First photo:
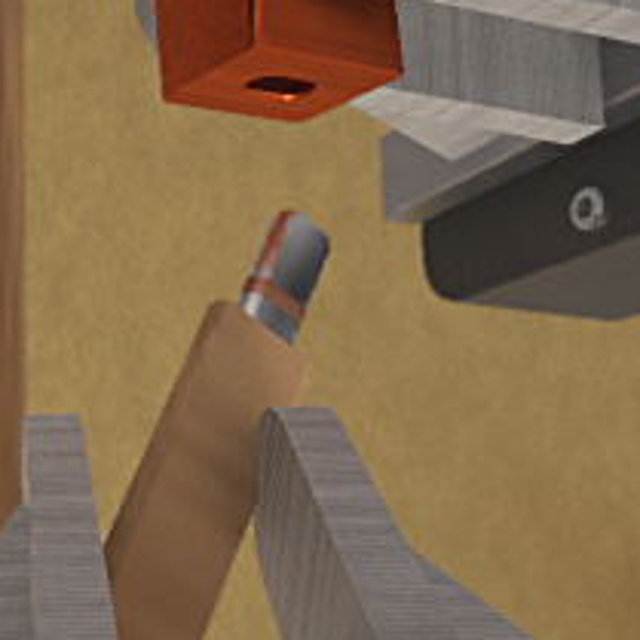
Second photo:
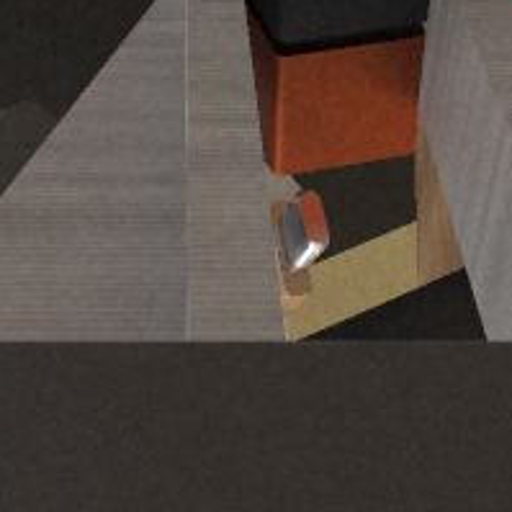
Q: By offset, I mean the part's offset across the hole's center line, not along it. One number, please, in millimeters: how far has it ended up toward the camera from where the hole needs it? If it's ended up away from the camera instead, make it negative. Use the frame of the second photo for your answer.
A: +1.1 mm
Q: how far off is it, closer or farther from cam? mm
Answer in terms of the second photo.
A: closer, 1.1 mm
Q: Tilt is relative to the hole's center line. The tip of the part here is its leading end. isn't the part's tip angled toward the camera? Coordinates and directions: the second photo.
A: yes
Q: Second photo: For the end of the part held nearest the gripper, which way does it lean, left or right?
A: left
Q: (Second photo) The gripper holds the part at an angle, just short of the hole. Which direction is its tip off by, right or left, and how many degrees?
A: Right, 12 degrees
